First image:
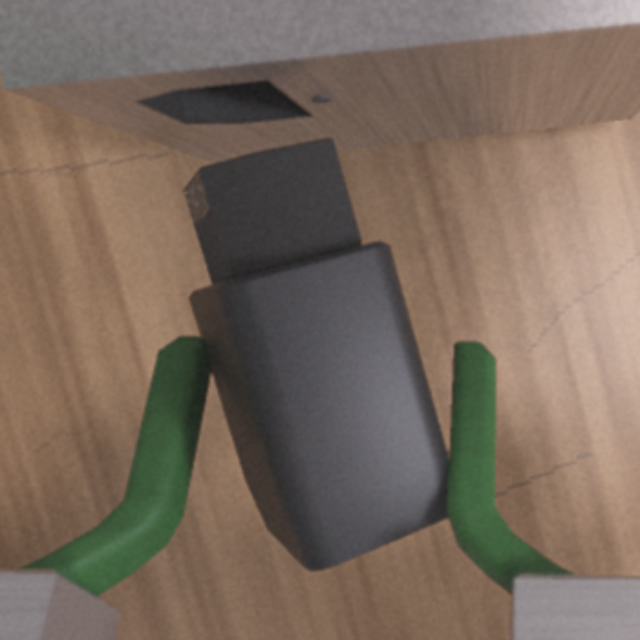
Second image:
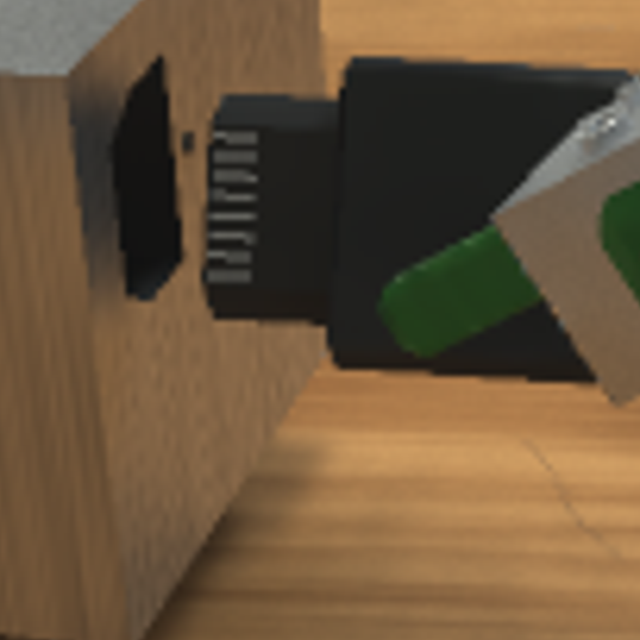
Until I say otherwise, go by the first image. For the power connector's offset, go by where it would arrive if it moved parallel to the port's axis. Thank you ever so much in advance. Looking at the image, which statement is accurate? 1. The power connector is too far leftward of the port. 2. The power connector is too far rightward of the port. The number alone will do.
2
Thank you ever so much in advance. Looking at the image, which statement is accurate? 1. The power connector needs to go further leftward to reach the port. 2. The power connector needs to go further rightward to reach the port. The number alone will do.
1
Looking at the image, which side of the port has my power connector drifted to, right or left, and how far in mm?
Right, 1.5 mm
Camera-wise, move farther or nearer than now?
Nearer
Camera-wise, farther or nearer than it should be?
Farther
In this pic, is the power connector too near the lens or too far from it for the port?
Too far
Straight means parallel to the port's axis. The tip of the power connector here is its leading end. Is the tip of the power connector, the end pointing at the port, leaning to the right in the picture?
No
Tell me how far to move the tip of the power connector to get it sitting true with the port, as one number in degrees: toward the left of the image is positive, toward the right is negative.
-9°
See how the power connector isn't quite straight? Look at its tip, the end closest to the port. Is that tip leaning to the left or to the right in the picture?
Left
